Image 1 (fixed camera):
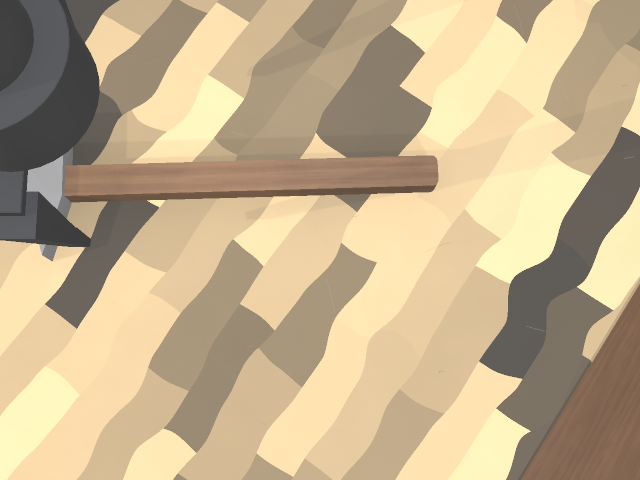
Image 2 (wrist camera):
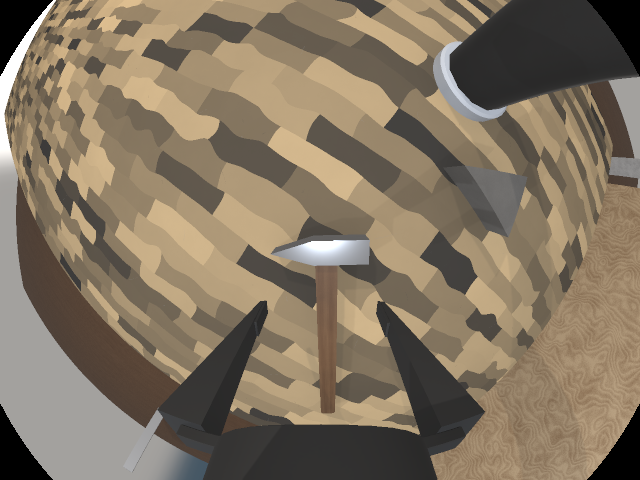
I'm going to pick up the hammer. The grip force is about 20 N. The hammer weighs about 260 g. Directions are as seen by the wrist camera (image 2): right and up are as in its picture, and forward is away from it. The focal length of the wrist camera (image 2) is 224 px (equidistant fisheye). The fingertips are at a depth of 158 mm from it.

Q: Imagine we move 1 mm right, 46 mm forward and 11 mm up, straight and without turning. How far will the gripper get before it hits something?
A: All the way
